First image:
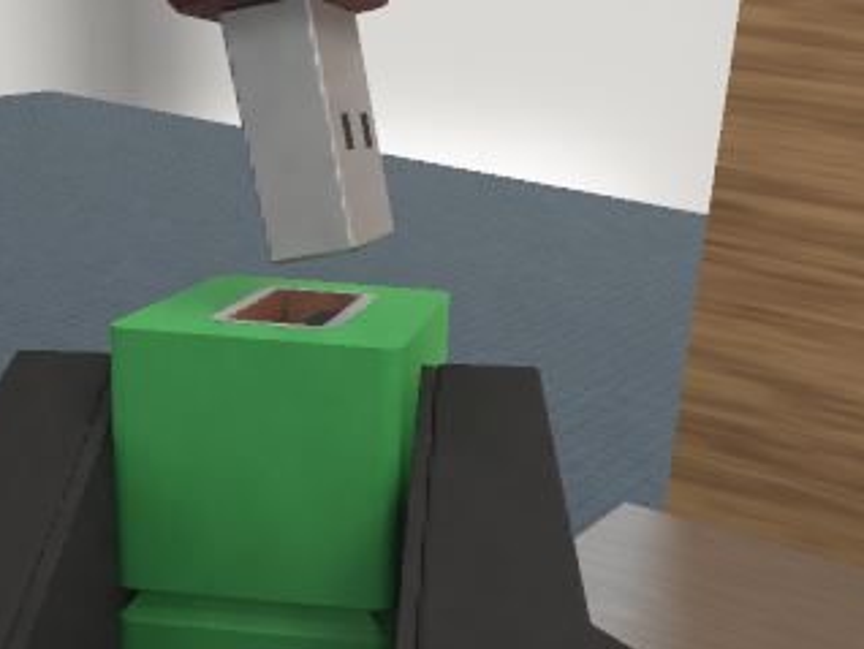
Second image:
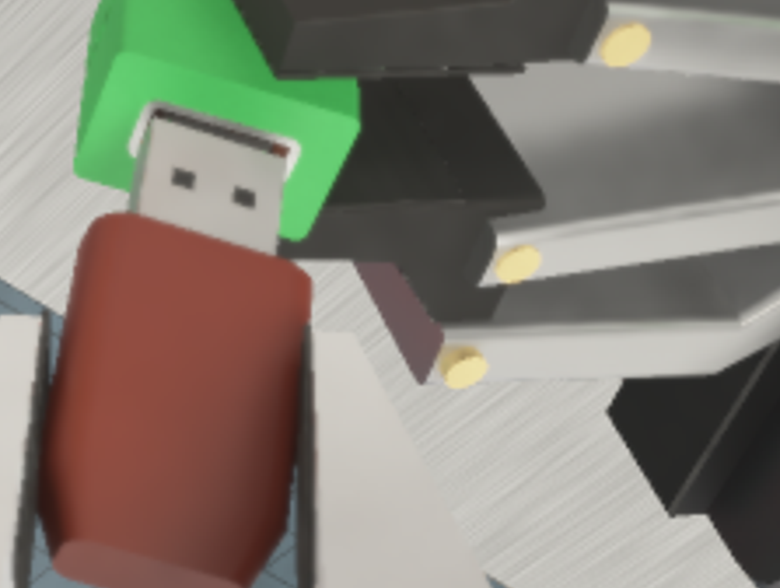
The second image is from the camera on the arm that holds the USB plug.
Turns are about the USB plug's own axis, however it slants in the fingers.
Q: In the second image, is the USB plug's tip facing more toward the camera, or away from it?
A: away
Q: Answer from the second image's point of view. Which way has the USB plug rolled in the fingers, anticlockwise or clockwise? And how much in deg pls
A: clockwise, 17.0 deg
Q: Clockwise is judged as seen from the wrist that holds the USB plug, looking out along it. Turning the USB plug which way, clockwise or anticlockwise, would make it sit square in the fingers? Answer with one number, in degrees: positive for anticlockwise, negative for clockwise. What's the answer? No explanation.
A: 17.0
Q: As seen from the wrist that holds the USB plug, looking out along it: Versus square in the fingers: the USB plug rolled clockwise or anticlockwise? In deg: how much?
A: clockwise, 17.0 deg
